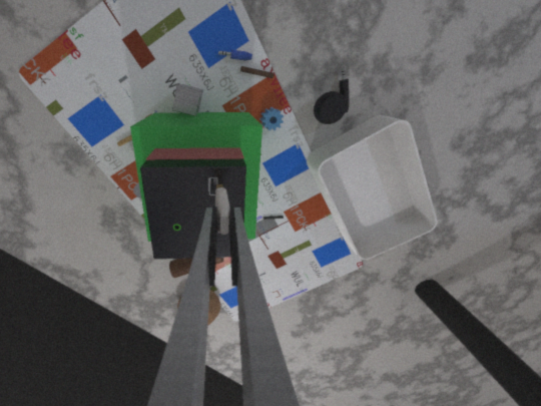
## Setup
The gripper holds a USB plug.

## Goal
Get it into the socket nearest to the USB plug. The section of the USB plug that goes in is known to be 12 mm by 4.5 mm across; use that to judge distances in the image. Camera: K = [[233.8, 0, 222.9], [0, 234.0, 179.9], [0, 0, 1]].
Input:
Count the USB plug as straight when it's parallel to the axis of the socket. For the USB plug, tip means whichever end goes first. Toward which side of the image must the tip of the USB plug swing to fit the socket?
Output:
Right
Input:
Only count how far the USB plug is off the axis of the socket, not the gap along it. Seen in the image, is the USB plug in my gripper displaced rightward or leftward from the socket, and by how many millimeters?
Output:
Rightward, 4.4 mm
